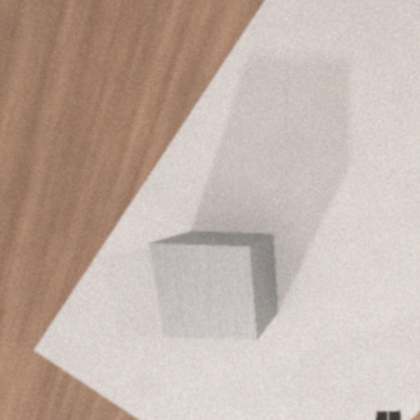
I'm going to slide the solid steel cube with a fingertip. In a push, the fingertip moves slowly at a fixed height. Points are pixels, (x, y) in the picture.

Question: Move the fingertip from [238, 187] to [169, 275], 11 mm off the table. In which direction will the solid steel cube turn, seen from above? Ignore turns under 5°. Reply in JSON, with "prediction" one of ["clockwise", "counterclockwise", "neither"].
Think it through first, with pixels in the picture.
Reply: In the picture, it goes mostly down.
The center of mass is at [222, 282]. Projected to the push's height, it's at [230, 276].
The push's line passes left of the center of mass.
Pushing down, left of the center of mass, turns it counterclockwise.
Answer: {"prediction": "counterclockwise"}
